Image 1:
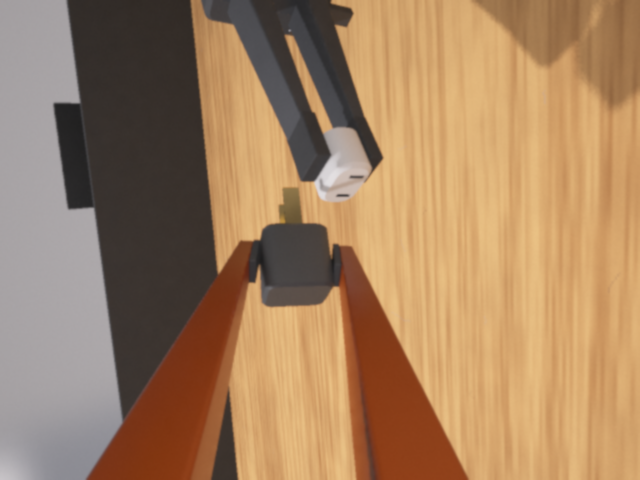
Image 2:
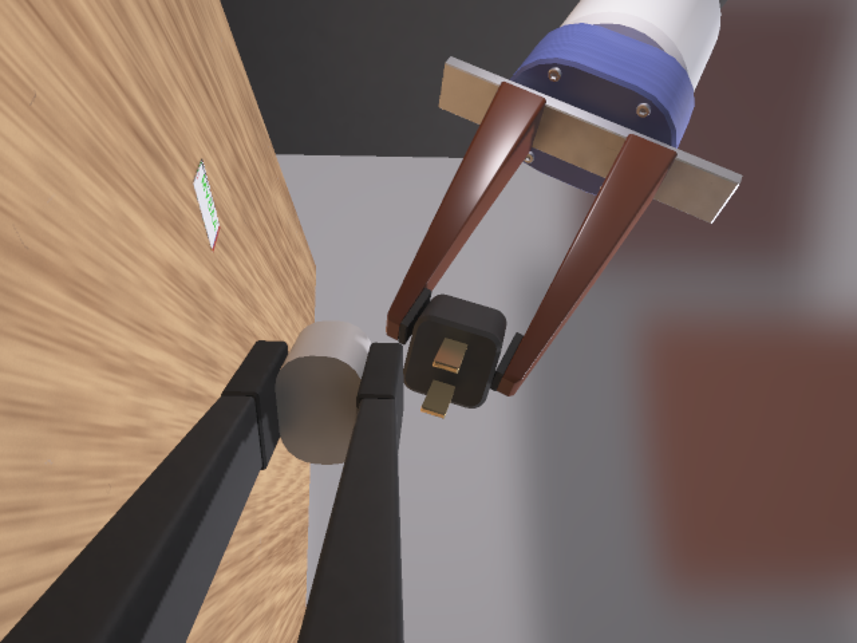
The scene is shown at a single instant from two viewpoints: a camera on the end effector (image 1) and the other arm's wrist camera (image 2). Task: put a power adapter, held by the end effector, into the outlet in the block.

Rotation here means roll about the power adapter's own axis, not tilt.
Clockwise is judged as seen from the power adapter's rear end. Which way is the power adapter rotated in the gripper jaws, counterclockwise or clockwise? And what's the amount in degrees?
7° clockwise

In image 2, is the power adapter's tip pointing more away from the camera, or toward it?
Toward
